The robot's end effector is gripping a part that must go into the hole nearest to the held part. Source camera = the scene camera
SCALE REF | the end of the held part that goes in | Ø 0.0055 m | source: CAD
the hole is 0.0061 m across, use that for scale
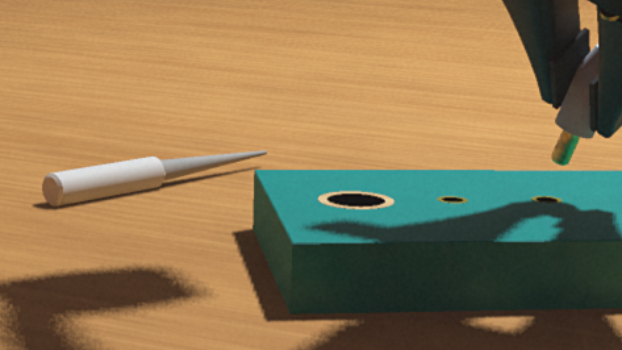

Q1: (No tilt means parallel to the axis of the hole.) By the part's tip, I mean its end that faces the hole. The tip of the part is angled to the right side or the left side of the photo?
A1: It is angled to the left side.

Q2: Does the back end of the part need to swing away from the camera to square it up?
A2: Yes

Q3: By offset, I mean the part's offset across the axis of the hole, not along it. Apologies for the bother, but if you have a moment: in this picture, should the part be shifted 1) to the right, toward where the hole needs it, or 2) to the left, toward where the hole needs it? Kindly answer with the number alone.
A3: 2

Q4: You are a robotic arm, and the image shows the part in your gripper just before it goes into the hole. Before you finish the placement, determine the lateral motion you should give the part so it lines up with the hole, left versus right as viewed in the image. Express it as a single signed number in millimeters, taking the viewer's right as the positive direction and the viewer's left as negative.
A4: -3 mm
